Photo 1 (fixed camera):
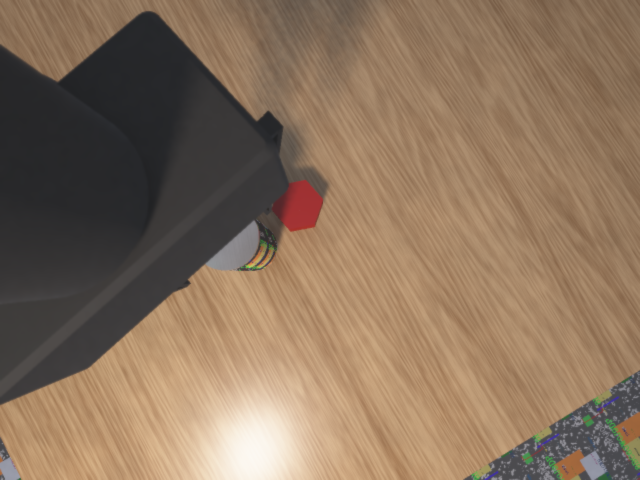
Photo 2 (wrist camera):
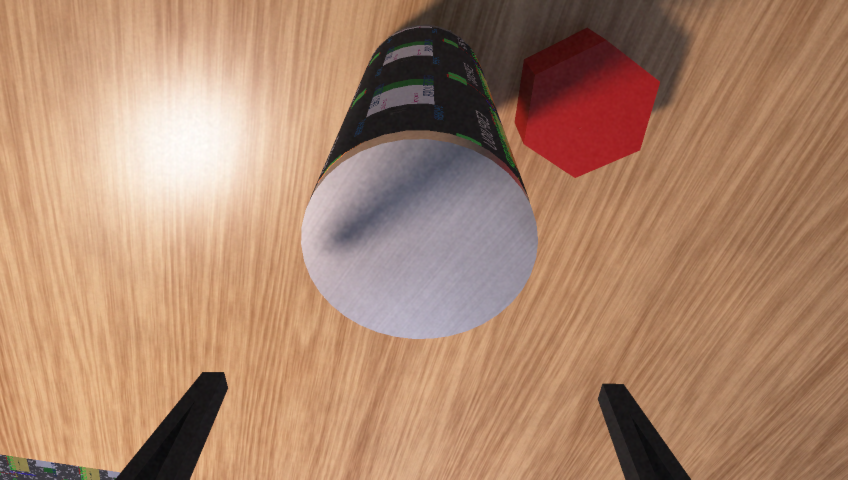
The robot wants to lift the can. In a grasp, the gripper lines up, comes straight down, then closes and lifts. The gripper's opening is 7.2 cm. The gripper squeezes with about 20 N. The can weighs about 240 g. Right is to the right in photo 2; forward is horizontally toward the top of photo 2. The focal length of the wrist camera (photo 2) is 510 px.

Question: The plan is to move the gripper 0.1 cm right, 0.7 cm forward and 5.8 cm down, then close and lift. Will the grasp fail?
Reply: No

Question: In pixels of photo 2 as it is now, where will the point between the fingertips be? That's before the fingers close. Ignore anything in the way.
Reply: (423, 209)

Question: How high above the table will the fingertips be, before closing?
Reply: 10.3 cm

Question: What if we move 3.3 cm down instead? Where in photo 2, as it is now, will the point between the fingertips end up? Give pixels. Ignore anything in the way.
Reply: (417, 284)

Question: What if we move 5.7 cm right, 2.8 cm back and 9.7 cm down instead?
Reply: (569, 241)

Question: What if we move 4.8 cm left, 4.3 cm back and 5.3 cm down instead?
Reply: (271, 351)

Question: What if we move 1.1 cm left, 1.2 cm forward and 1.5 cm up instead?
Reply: (341, 404)
